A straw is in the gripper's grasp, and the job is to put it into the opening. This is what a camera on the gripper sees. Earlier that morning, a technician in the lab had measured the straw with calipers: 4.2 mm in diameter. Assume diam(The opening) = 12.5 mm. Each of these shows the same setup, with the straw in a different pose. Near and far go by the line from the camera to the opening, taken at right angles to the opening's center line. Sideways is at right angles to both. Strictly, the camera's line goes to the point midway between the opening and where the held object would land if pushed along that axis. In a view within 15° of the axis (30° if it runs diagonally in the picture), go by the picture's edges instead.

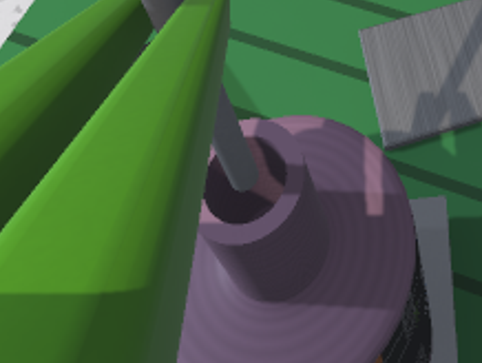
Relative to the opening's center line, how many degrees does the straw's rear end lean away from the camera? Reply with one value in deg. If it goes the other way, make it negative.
-2

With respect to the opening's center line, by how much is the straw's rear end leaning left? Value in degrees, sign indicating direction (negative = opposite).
-1

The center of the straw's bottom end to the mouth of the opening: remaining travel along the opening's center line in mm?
1.1 mm

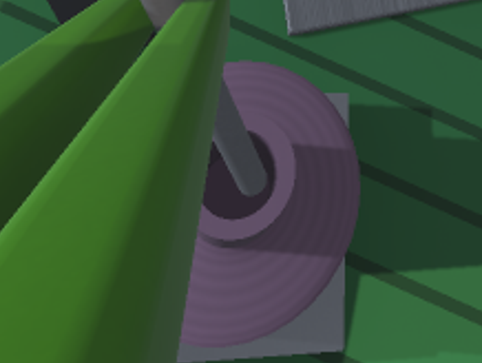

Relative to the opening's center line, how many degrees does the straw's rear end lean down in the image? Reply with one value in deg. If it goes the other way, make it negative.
-13

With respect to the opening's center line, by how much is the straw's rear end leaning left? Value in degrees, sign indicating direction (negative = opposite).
+13

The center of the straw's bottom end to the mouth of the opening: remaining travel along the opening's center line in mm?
Unclear from nearly end-on: probably 0 to 14 mm. A look from the side would settle it.

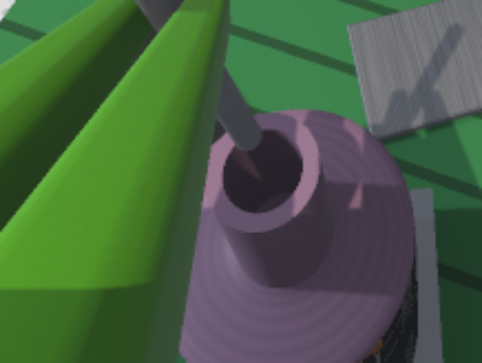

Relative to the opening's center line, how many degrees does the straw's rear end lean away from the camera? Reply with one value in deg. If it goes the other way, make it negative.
-6

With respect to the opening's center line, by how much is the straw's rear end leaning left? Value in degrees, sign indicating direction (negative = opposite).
+4

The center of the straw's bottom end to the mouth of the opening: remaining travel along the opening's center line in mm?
7.0 mm

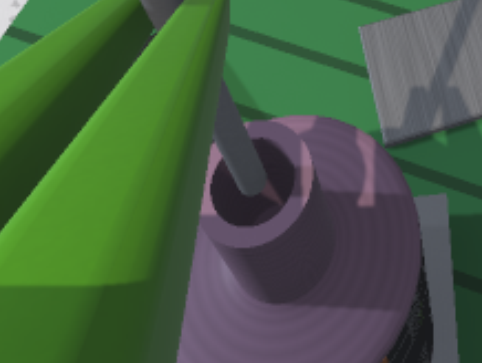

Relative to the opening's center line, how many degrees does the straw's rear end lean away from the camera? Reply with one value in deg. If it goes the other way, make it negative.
0

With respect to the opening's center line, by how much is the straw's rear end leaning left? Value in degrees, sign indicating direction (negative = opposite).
0

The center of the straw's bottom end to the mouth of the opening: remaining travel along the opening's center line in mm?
0.2 mm

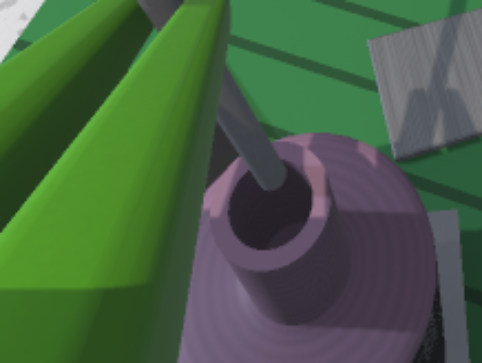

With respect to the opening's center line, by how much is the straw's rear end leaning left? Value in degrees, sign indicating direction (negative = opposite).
+3

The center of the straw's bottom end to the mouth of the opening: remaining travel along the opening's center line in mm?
2.2 mm

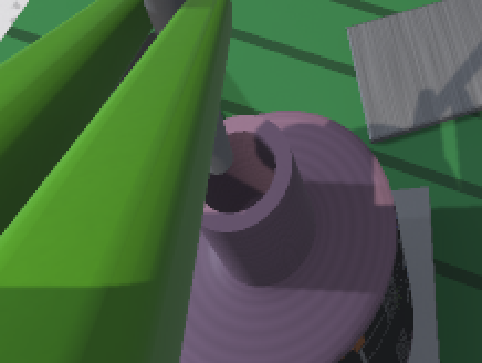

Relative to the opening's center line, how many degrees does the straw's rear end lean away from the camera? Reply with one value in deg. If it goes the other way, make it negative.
-6

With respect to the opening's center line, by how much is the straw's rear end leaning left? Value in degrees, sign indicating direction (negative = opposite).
-3

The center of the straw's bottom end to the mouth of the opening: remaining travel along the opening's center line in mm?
11.0 mm

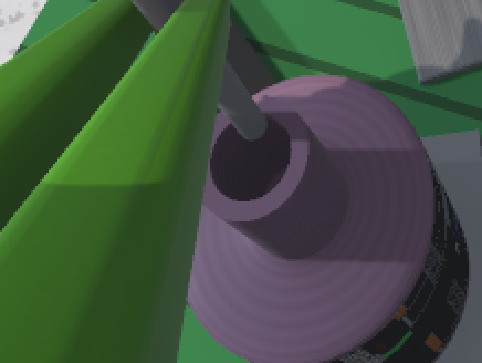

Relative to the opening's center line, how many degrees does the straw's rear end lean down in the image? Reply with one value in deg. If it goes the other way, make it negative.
+3

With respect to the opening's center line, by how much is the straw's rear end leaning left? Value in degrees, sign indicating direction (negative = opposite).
-6

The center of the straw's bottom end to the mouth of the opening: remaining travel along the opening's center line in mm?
0.4 mm
